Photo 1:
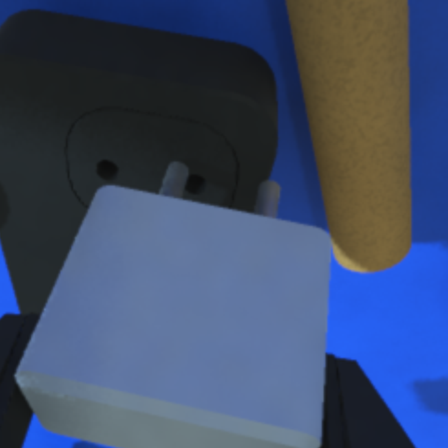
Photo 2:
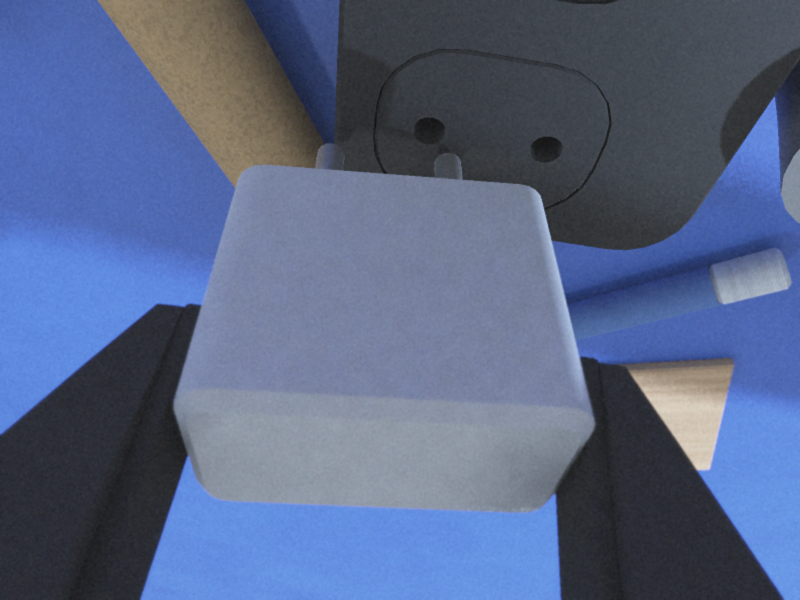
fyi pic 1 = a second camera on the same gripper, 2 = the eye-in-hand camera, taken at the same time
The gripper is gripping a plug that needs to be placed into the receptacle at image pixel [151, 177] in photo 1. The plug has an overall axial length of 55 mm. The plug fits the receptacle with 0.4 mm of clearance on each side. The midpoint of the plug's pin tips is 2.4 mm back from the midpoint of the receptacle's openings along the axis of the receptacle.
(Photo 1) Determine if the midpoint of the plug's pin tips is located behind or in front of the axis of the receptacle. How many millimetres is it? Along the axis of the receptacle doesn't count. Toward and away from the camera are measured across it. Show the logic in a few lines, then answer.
Photo 1: leading end at (224, 177), receptacle at (151, 177)
Photo 2: leading end at (389, 157), receptacle at (487, 140)
Let g be the gap along the axis, d the offset away from photo 1's camera, and s the offset to the right in photo 1
s ≈ 15.0 mm
In photo 1 it looks -3.9 mm out along the axis: 0.61 g + 0.79 d - 0.09 s = -3.9
In photo 2 it looks 2.7 mm out along the axis: 0.61 g - 0.77 d - 0.18 s = 2.7
Solving: g = 2.4 mm, d = -5.1 mm
=> in front, 5.1 mm
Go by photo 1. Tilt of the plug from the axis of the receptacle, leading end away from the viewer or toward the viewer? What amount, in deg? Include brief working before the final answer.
Leading end at (224, 177)
50 mm back along its center line: (169, 404)
If it were straight, that would be at (204, 397)
The difference has a component of 15.3 px away from the viewer
At about 3.27 px/mm, that's 15.3 / 3.27 = 4.7 mm
Its tail end leans asin(4.7 / 50) = 5° that way, so its leading end points toward the viewer
=> toward, 5°
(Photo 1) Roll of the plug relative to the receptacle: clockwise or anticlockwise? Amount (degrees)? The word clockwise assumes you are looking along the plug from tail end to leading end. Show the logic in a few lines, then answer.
Across its leading end, its midline runs from (168, 166) to (279, 189)
Matched to the receptacle, that would run from (169, 165) to (279, 190)
So it's rolled about 1° anticlockwise
=> anticlockwise, 1°
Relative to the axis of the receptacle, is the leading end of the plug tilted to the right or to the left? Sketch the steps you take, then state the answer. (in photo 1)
Leading end at (224, 177)
50 mm back along its center line: (169, 404)
If it were straight, that would be at (204, 397)
The difference has a component of 30.7 px to the left
At about 6.92 px/mm, that's 30.7 / 6.92 = 4.4 mm
Its tail end leans asin(4.4 / 50) = 5° that way, so its leading end points to the right
=> right
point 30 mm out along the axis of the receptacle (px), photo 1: (125, 282)
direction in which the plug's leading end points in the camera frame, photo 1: [0.20, -0.82, 0.54]
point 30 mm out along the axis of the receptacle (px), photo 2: (483, 284)
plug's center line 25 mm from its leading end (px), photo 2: (387, 264)
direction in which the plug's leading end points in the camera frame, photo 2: [0.00, -0.74, 0.68]
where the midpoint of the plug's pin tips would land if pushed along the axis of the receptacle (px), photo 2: (391, 148)
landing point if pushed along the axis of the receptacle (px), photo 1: (224, 170)
